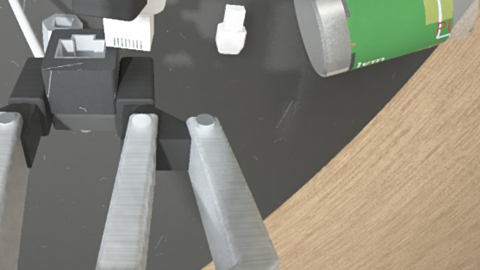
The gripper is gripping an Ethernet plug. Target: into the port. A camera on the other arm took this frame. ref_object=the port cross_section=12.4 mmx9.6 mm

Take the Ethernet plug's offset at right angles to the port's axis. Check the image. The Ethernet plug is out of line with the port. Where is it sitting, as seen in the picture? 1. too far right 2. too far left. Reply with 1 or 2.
1
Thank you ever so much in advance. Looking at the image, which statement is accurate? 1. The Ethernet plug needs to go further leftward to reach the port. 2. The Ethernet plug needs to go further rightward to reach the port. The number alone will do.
1
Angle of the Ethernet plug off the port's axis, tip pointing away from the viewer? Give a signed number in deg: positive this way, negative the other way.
10
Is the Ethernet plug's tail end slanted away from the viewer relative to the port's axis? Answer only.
no
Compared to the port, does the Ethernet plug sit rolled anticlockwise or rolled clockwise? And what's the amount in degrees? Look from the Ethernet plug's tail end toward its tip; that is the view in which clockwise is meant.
clockwise, 10°
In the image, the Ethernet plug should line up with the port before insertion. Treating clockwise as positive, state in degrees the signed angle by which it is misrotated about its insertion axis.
+10°
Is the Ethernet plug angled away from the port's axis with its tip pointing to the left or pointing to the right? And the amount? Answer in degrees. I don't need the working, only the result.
right, 2°
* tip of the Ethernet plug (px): (130, 39)
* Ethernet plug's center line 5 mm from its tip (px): (129, 26)
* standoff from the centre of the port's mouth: 2.4 mm
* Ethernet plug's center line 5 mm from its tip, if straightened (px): (130, 24)
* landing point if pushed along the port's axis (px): (130, 47)
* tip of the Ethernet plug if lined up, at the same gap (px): (80, 41)
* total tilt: 10°
